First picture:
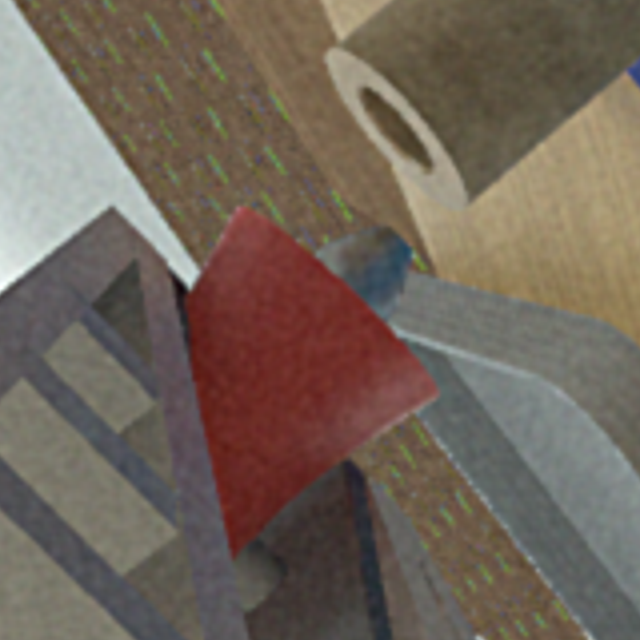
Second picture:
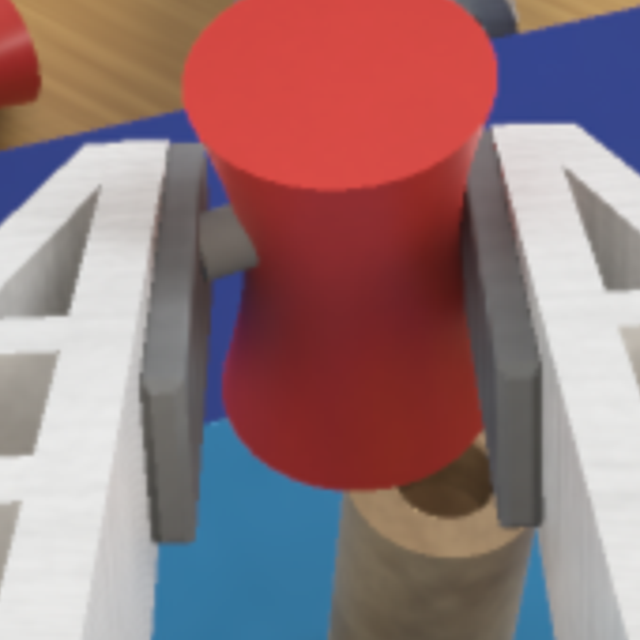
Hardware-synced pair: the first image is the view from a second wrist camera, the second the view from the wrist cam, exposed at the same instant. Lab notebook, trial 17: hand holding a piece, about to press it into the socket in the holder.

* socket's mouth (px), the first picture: [395, 130]
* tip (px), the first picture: [398, 238]
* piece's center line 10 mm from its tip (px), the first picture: [272, 370]
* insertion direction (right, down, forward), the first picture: [0.76, -0.63, 0.16]
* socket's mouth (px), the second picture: [444, 472]
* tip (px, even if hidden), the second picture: [363, 433]
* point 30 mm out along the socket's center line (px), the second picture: [502, 91]
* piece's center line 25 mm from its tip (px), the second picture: [342, 112]
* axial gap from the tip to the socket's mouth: 3 mm
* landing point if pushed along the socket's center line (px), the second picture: [359, 470]
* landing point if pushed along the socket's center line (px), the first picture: [444, 199]
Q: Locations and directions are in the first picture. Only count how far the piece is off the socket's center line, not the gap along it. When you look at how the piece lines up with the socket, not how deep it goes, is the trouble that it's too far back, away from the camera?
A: Yes
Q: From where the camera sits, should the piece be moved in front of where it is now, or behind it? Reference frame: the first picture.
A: in front
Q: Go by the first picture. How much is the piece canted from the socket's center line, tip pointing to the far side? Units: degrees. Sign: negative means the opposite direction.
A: -2
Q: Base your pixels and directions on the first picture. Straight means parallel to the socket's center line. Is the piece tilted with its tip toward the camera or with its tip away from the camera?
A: It's tilted 2° with its tip toward the camera.
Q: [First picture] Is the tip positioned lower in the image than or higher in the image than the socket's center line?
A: lower
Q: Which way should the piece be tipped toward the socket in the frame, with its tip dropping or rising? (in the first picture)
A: dropping
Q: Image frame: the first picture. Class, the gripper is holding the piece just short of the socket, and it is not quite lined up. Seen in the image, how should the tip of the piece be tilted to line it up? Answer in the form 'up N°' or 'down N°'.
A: down 6°
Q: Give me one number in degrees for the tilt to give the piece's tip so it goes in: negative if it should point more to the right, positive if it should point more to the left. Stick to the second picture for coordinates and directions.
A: +6°
